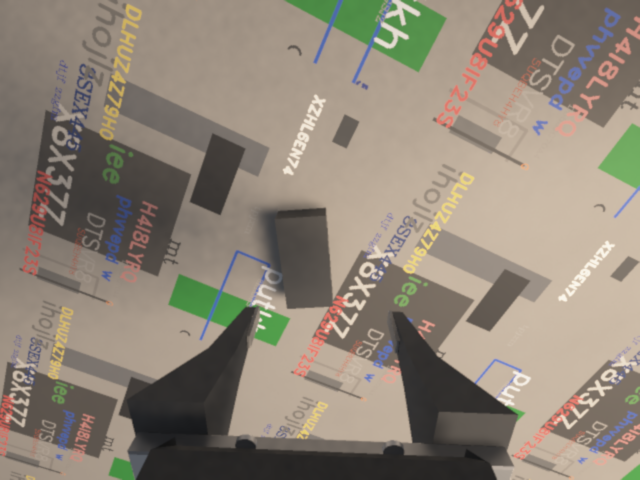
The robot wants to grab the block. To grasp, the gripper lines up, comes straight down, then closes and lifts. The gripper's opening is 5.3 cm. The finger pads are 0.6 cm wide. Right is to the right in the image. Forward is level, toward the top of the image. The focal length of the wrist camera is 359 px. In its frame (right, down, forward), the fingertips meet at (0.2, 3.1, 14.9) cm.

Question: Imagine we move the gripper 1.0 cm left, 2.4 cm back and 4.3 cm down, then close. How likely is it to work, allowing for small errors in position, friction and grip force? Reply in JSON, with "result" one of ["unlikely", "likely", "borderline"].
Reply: {"result": "borderline"}

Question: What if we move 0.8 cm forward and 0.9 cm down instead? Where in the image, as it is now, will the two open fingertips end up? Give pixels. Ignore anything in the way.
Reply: (262, 284) and (385, 288)

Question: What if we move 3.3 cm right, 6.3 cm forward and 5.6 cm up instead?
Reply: (353, 209) and (618, 217)

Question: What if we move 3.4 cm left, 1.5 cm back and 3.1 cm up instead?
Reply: (152, 395) and (301, 401)

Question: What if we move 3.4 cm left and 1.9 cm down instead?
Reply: (196, 287) and (309, 291)

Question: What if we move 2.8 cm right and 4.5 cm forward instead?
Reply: (328, 208) and (473, 212)

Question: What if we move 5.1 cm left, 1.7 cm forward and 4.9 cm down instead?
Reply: (179, 229) and (279, 232)

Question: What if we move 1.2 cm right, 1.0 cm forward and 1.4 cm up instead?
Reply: (285, 310) and (429, 314)
